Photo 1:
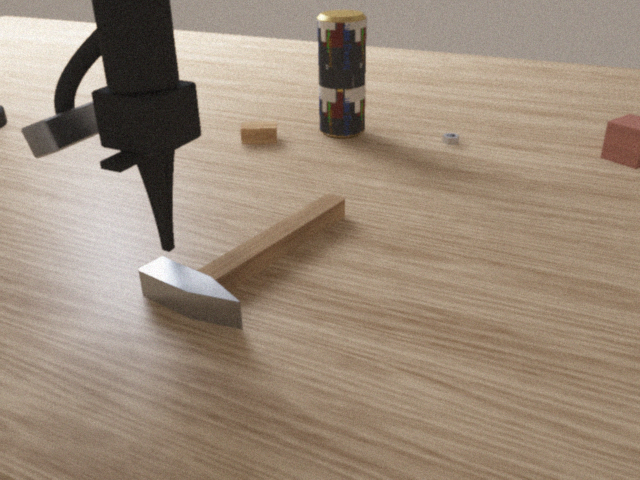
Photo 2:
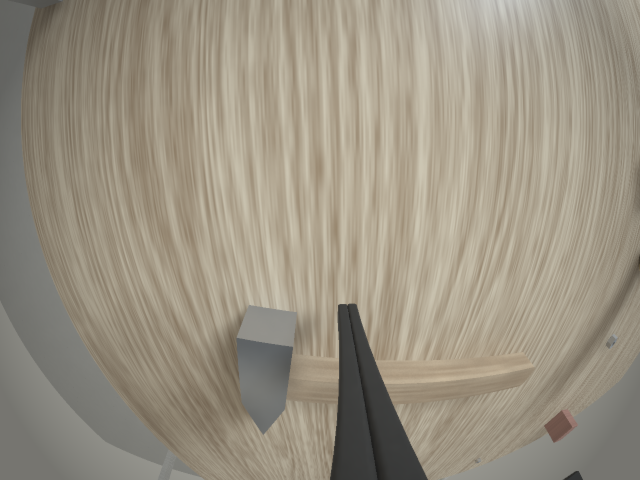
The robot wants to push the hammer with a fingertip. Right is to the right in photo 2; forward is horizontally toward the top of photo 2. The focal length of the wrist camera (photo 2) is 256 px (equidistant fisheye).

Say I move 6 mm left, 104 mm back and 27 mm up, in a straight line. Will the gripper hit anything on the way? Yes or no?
No

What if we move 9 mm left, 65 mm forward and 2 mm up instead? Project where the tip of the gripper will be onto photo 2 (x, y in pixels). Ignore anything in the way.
(325, 125)

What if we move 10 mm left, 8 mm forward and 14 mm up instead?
(321, 318)
